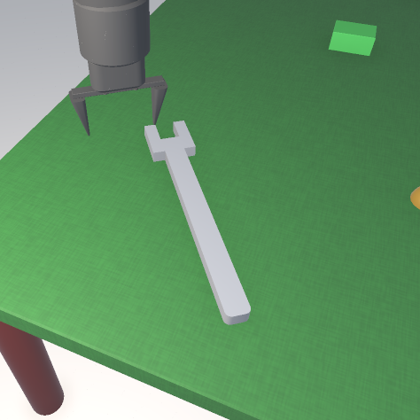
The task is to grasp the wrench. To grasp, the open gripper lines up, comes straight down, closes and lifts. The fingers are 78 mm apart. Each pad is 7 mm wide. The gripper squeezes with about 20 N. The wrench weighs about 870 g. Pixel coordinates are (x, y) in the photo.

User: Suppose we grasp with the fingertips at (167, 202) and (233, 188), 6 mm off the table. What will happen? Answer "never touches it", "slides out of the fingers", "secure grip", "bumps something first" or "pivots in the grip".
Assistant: secure grip
